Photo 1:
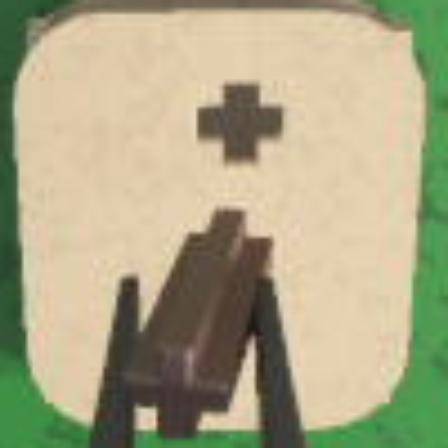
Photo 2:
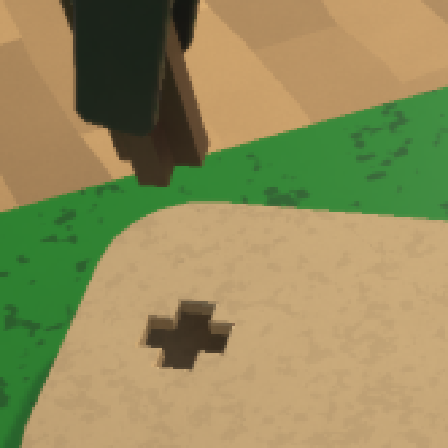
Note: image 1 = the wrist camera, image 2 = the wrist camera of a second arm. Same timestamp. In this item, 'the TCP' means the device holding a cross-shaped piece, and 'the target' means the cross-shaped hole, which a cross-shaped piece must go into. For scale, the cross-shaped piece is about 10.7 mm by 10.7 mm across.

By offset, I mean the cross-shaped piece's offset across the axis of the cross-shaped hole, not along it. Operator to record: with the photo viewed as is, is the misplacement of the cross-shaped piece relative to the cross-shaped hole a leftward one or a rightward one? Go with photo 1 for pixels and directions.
Leftward
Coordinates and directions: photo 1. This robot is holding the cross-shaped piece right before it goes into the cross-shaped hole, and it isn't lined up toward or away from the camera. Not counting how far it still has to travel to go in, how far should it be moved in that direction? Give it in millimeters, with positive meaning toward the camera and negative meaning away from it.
+3.5 mm
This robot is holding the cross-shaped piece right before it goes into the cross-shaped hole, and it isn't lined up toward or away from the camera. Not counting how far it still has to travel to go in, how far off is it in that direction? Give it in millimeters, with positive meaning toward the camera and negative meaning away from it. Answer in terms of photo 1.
-3.5 mm
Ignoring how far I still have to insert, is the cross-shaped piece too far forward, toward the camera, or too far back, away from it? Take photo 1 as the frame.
It's too far back.
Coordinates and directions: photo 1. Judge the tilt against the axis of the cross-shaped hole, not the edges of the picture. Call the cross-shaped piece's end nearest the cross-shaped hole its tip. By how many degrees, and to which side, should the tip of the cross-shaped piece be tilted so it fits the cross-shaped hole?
11° to the left
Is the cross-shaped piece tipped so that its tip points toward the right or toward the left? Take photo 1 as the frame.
Its tip points toward the right.
